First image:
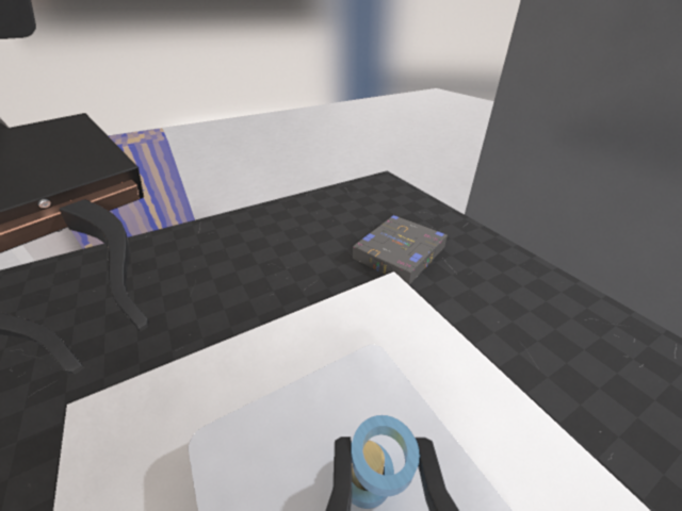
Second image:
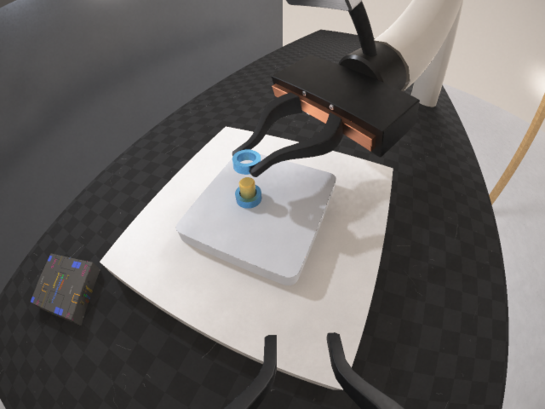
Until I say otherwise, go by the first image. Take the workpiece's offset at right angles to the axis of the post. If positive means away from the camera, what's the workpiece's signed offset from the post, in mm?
-3.3 mm

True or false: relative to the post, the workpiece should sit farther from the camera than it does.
True

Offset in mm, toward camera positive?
3.3 mm

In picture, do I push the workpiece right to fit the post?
No
